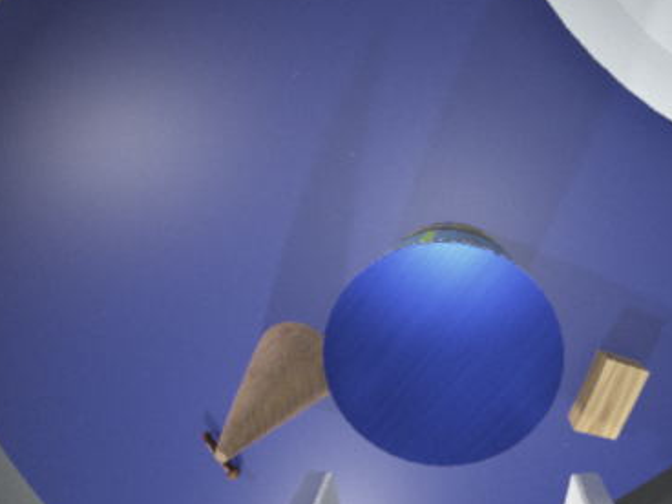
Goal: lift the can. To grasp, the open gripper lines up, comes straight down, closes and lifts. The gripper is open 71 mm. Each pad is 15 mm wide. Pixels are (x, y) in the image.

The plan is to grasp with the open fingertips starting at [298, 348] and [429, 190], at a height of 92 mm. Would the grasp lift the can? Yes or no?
No
